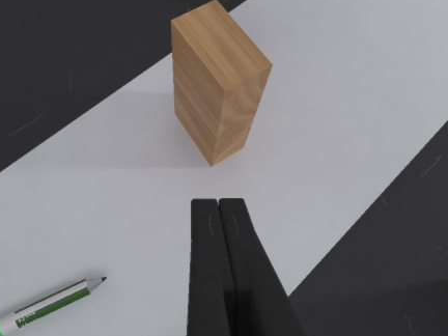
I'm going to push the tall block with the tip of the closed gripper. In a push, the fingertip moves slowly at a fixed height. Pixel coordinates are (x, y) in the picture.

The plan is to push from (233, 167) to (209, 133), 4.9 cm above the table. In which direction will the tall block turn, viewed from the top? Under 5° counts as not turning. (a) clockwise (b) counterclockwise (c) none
a
